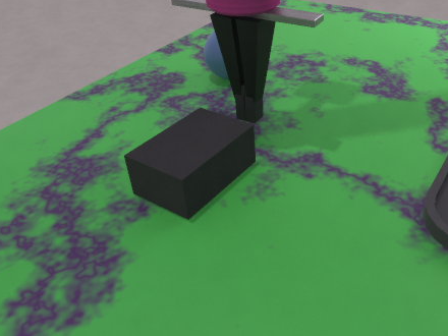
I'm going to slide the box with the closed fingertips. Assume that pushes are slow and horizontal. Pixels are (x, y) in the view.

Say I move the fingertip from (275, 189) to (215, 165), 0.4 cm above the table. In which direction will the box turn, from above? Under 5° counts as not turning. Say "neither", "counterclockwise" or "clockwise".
counterclockwise
